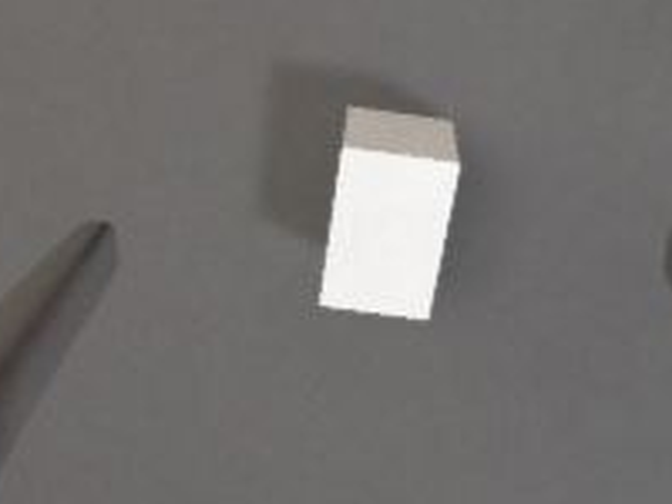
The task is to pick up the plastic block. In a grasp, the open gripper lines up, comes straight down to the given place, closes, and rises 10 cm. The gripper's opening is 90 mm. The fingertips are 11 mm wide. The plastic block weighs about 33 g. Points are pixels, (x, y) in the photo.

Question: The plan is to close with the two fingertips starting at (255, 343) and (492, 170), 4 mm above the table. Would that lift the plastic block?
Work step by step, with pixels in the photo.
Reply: Way in: clear.
The fingers overlap it by 24 mm from their tips.
They meet a corner or a slope.
That's too steep for friction to hold.
Answer: No.
